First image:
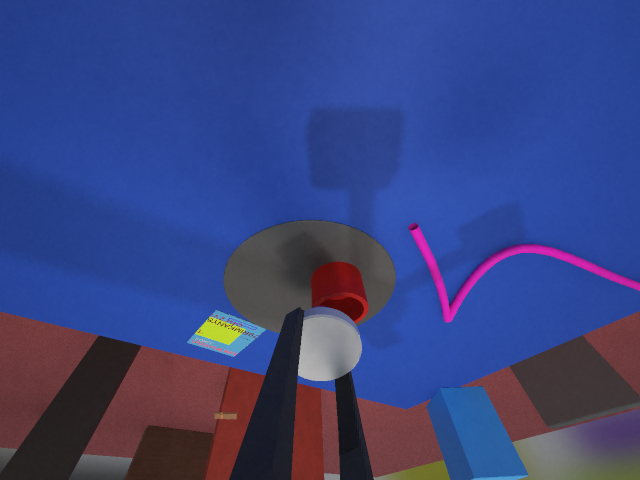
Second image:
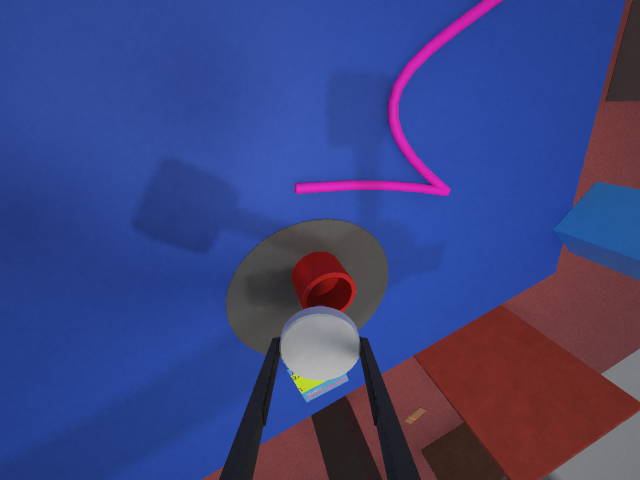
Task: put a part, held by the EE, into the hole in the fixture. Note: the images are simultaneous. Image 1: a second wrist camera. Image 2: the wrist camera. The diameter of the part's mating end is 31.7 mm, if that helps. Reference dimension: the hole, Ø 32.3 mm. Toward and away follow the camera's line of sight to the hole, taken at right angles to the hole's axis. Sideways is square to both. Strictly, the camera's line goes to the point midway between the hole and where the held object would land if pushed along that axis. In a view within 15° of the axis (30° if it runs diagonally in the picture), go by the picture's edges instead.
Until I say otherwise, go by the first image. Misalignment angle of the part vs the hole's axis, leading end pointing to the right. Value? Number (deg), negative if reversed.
1
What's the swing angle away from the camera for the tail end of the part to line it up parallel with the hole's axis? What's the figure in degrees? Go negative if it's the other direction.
21
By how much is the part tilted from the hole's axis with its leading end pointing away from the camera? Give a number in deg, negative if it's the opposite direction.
21
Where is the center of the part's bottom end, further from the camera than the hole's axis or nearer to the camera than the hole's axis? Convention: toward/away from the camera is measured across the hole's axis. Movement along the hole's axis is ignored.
Nearer
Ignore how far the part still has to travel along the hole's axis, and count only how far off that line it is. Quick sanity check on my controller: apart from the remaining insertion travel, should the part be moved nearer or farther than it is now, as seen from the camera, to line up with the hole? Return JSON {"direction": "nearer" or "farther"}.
{"direction": "farther"}
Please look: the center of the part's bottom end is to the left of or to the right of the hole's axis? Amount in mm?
13 mm left
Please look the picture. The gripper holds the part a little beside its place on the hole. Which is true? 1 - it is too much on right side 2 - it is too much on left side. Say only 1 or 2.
2
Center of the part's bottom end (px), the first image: (321, 323)
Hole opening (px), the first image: (340, 311)
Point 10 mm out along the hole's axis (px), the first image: (341, 324)
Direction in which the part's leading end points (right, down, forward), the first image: [0.00, -0.30, 0.95]
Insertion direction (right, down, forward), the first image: [-0.04, -0.62, 0.78]
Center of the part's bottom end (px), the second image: (319, 323)
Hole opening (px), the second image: (329, 297)
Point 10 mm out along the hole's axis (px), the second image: (335, 307)
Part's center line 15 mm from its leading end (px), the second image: (319, 339)
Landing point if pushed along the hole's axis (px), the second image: (314, 311)
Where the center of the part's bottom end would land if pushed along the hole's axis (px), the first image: (320, 308)
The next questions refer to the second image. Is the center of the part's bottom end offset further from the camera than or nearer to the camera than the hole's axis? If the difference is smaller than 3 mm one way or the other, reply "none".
Further
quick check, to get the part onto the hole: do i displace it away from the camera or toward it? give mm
toward the camera, 5 mm
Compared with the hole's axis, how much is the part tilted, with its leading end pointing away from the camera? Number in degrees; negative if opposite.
16
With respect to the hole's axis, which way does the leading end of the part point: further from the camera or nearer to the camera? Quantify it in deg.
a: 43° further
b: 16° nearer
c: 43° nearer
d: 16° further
d
